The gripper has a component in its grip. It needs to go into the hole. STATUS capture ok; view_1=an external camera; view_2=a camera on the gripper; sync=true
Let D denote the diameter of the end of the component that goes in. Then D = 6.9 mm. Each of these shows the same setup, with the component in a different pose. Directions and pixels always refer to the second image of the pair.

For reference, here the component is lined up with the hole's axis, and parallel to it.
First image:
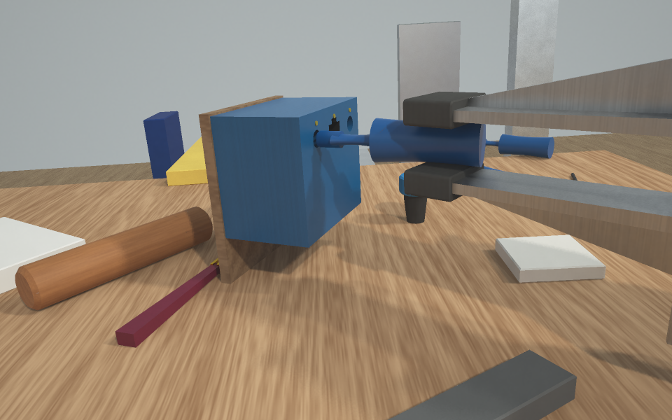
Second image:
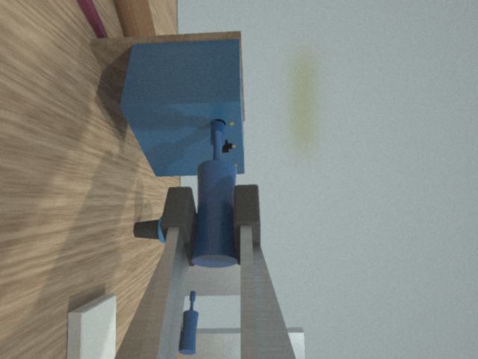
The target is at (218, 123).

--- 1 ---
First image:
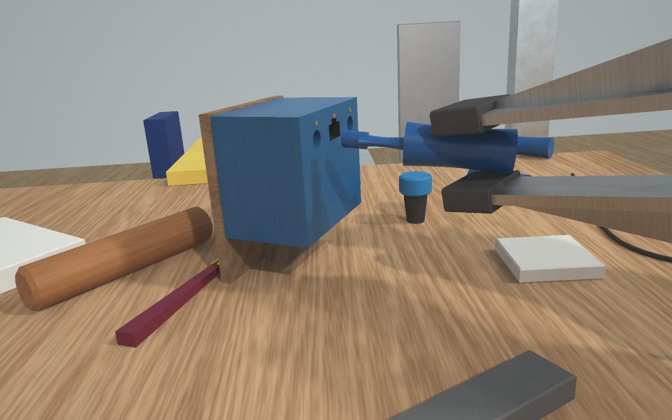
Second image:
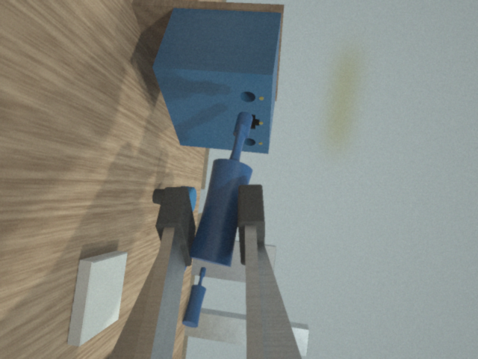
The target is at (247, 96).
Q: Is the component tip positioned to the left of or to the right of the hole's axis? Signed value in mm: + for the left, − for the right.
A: 0

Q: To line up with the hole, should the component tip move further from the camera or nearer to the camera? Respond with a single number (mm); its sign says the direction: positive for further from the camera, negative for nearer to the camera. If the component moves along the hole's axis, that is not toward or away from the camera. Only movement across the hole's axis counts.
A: 2
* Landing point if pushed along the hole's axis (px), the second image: (249, 94)

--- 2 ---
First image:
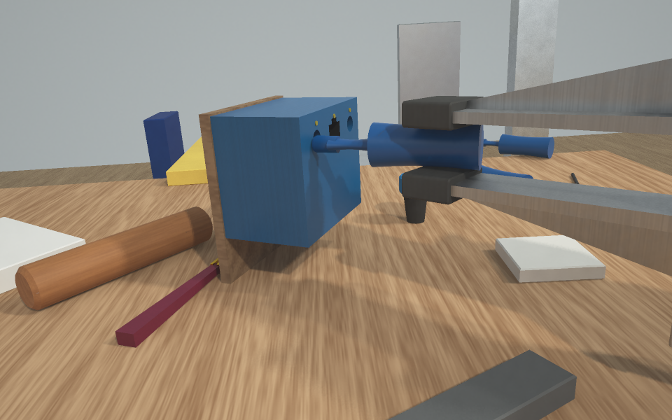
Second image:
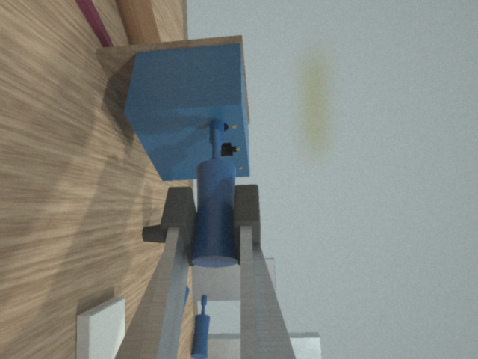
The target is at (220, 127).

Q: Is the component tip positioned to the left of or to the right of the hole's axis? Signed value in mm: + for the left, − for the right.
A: 2

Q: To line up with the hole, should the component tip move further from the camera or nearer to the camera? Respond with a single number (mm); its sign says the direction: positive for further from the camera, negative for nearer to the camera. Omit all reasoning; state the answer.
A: 3
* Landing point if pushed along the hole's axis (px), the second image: (216, 122)

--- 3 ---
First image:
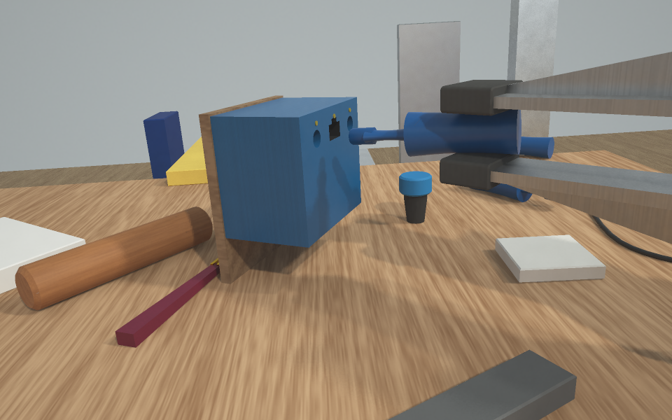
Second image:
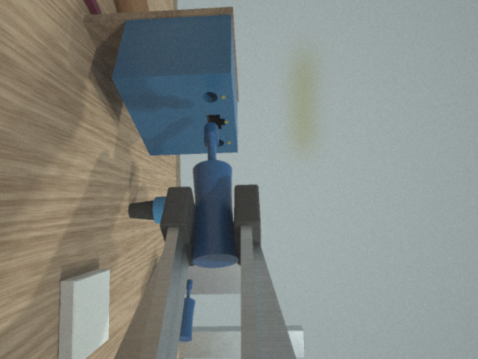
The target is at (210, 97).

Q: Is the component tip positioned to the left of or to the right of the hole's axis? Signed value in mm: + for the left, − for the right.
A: -1

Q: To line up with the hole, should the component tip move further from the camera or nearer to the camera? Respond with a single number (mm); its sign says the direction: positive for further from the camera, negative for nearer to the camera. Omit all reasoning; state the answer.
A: -6
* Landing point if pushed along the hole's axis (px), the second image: (211, 105)

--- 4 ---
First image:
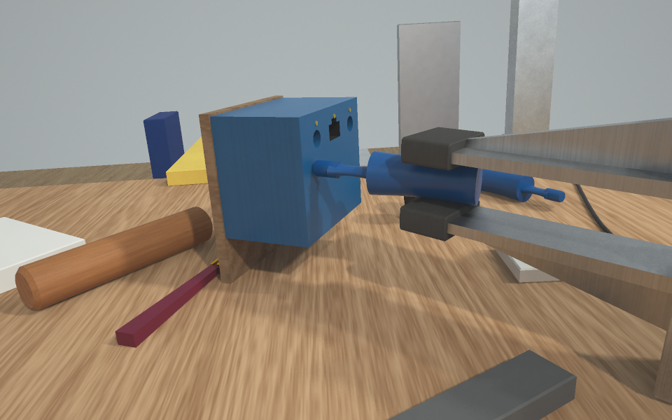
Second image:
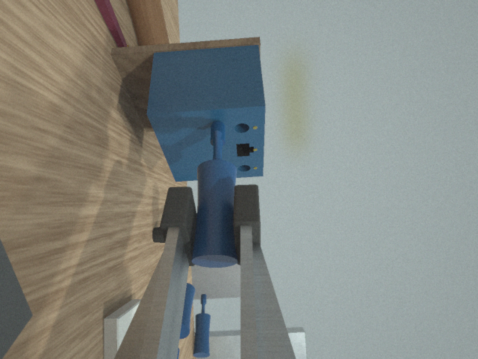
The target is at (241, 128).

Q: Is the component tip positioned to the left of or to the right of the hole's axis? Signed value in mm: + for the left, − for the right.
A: 11

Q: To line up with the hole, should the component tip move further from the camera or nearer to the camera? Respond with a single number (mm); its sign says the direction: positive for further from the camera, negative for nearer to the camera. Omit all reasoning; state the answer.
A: 4
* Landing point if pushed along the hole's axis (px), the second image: (218, 124)
